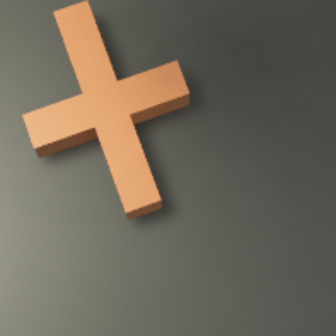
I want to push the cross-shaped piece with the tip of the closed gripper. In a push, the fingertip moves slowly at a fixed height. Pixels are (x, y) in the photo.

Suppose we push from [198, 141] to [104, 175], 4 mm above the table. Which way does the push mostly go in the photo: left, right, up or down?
left

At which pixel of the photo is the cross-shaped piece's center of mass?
[107, 109]

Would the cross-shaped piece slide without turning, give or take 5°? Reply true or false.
false
